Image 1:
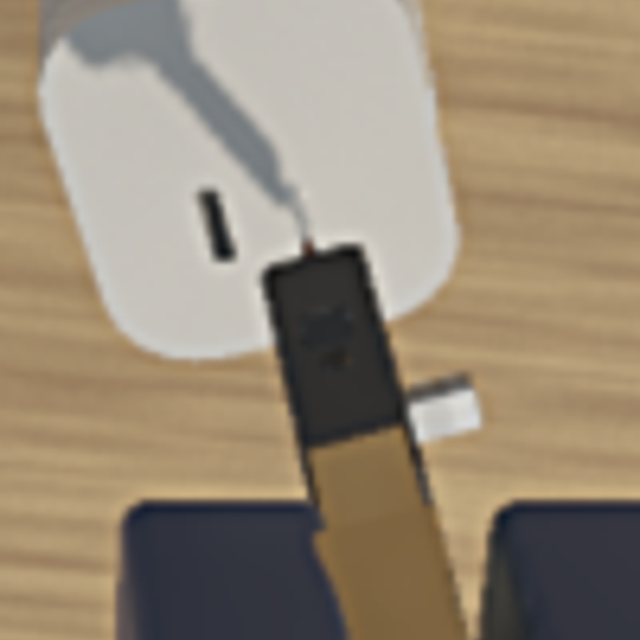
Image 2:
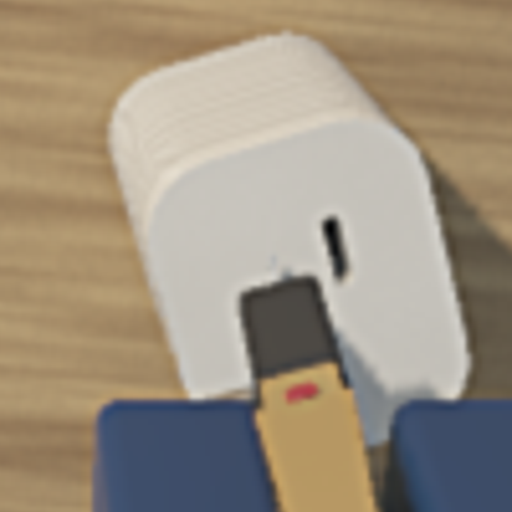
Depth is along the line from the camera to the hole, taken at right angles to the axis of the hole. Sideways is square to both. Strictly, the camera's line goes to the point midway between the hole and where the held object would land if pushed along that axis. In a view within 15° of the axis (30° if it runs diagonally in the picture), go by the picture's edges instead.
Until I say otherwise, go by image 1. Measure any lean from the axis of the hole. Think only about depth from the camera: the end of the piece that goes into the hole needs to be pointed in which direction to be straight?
Toward the camera
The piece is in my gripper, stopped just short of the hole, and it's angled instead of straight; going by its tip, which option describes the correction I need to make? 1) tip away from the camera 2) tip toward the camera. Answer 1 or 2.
2
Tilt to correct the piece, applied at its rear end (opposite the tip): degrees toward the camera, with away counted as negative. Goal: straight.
-3°
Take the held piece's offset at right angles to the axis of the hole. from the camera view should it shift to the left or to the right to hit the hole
to the left
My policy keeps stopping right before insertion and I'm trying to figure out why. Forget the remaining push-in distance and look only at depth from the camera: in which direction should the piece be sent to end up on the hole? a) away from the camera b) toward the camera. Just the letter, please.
a
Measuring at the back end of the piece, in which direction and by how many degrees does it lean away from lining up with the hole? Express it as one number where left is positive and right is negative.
-4°
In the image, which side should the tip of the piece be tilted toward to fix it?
Right
